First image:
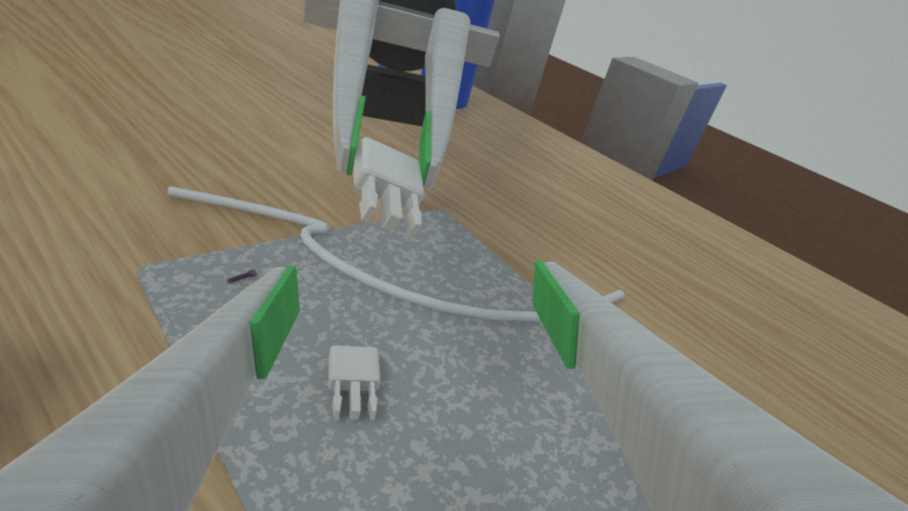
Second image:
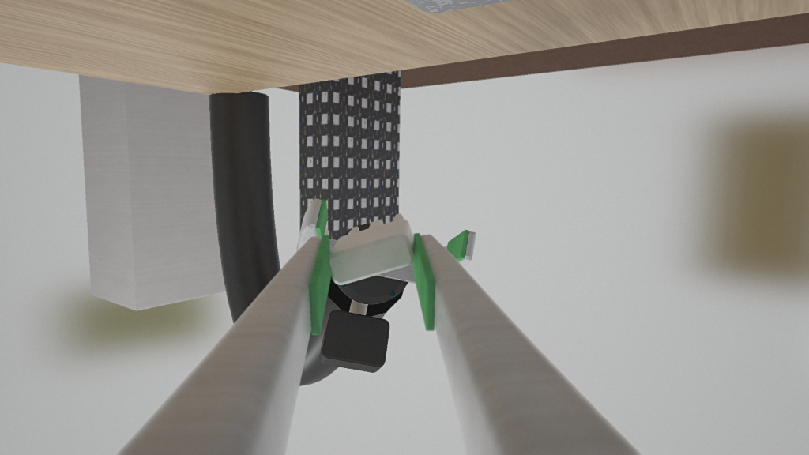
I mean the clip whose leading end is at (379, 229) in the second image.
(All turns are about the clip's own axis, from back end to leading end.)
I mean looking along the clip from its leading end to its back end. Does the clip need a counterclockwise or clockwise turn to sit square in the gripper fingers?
counterclockwise
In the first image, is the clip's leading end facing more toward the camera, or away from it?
toward
